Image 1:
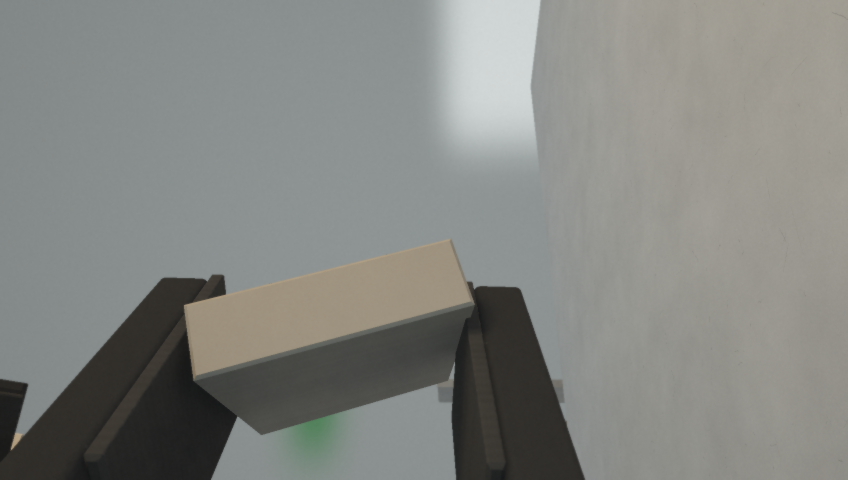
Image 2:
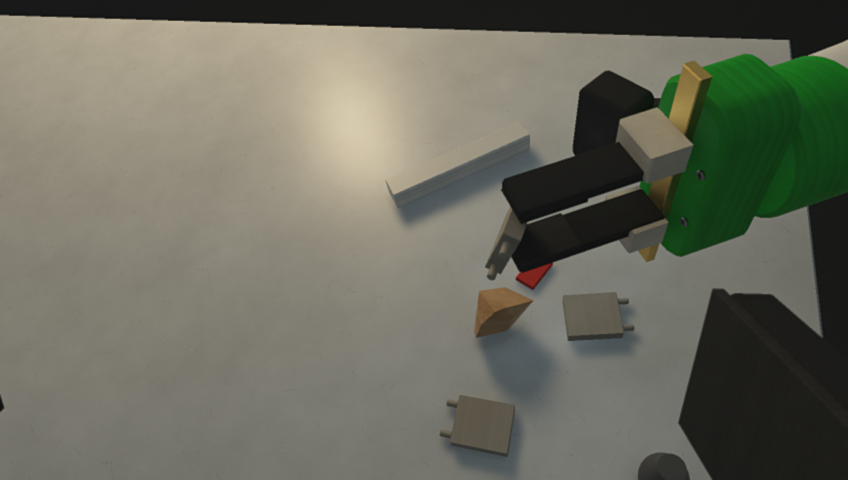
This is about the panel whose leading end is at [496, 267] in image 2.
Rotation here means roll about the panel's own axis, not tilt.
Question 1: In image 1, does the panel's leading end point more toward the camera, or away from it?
Away
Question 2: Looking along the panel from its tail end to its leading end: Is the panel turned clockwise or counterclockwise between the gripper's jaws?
Counterclockwise
